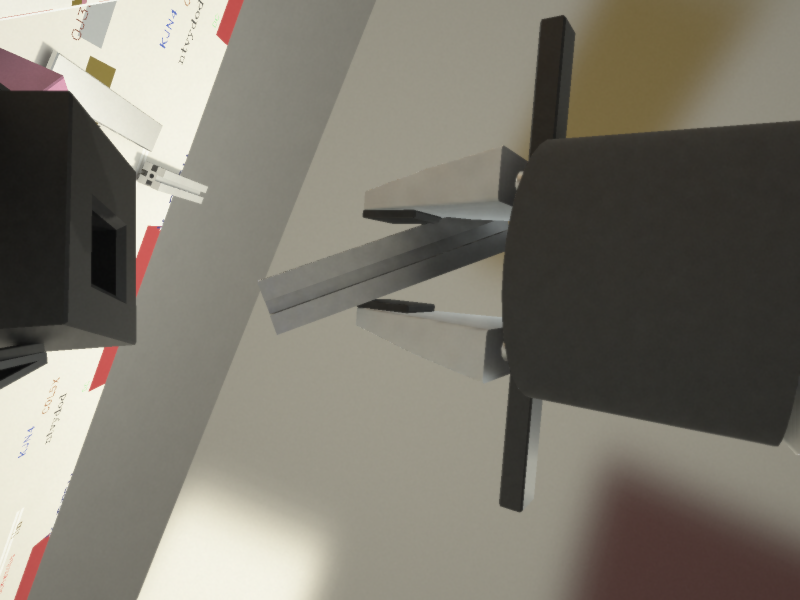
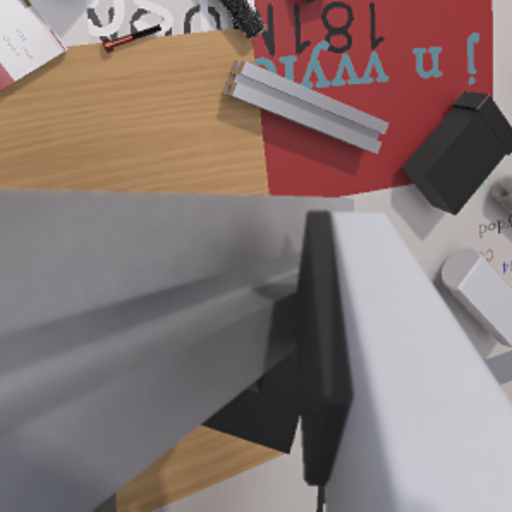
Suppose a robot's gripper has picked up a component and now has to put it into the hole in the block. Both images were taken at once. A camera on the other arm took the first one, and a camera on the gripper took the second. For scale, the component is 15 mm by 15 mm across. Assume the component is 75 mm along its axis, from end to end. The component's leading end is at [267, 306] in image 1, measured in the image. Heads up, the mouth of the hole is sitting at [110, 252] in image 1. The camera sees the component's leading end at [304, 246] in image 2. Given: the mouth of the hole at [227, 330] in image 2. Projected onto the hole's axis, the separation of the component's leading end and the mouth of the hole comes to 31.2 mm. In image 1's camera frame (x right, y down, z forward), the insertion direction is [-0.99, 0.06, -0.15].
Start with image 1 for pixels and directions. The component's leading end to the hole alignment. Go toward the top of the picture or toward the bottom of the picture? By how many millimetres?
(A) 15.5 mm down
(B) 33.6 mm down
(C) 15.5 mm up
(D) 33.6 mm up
C
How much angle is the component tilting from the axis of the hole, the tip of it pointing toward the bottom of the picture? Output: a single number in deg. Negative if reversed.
16
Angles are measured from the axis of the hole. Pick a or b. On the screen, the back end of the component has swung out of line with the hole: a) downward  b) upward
b
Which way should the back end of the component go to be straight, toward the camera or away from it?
Toward the camera, by 4°.
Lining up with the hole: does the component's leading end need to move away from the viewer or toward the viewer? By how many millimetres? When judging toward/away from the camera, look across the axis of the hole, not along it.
22.9 mm toward
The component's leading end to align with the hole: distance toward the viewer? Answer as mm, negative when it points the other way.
22.9
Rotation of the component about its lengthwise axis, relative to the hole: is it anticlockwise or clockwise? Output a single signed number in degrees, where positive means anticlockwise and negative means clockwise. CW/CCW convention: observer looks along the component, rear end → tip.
15
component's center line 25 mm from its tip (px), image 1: [351, 276]
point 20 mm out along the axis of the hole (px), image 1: [204, 248]
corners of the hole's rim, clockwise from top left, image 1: [95, 204], [124, 229], [123, 295], [94, 280]
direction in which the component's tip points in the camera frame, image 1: [-0.92, 0.34, -0.20]
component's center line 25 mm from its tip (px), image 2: [238, 263]
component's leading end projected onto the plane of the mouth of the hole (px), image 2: [308, 221]
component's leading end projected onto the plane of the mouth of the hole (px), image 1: [148, 314]
